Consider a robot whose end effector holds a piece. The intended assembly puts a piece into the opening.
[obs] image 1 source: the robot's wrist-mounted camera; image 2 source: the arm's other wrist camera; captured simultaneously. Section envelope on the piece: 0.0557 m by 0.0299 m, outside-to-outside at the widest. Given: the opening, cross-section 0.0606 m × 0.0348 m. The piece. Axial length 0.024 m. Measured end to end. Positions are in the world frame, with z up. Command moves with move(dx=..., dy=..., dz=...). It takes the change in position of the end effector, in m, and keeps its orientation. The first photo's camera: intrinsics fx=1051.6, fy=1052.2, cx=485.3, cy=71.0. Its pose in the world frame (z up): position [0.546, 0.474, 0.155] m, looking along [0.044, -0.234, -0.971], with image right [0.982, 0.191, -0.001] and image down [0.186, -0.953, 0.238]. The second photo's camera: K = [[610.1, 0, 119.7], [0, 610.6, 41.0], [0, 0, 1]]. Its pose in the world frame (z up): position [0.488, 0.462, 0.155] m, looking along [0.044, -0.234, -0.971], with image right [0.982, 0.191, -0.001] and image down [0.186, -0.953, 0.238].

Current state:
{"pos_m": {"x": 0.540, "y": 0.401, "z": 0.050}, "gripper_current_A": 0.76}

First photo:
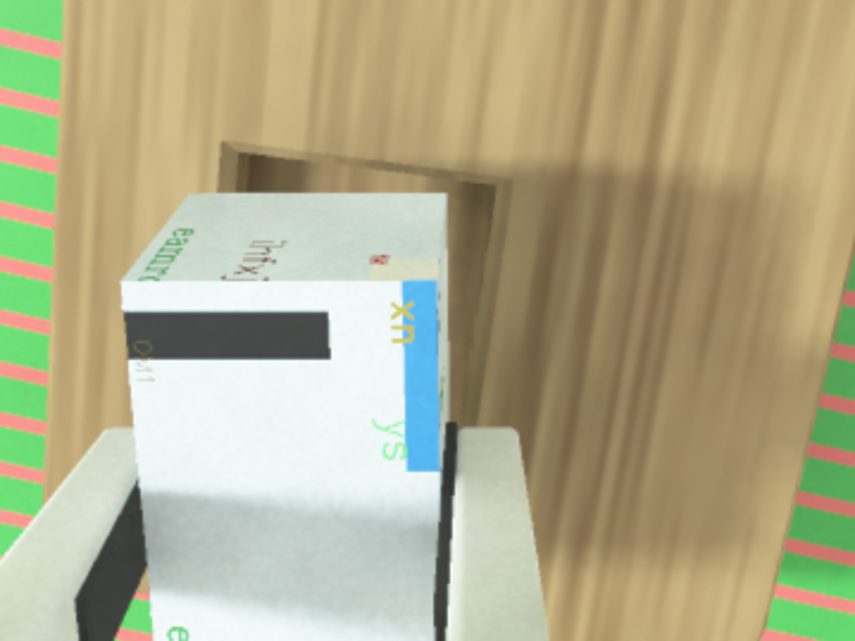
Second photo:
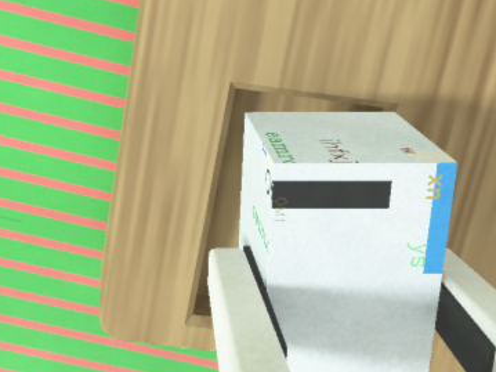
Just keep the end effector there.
move(dx=0.000, dy=0.000, dz=0.000)

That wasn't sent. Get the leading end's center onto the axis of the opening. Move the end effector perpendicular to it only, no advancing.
move(dx=0.001, dy=-0.005, dz=0.000)

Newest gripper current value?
0.76 A
